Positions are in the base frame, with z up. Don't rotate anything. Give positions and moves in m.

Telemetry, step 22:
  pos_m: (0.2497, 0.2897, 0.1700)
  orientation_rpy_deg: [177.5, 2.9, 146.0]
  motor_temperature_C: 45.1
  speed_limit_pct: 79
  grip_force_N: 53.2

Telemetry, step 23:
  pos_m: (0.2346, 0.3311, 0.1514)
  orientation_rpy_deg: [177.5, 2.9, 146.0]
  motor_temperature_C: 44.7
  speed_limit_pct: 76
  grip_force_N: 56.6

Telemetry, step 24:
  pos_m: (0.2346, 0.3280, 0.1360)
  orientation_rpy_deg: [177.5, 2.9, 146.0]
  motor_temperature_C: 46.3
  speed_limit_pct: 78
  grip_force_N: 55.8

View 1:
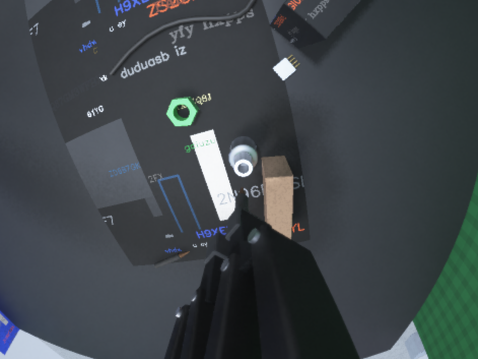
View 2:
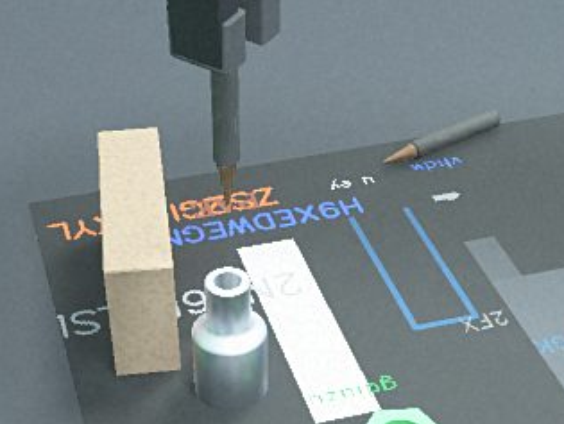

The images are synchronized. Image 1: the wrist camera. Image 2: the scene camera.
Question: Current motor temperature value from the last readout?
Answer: 46.3 C

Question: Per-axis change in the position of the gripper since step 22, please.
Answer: (-0.0151, 0.0383, -0.0340)

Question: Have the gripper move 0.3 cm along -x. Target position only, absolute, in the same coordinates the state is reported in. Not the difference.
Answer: (0.2316, 0.3280, 0.1360)
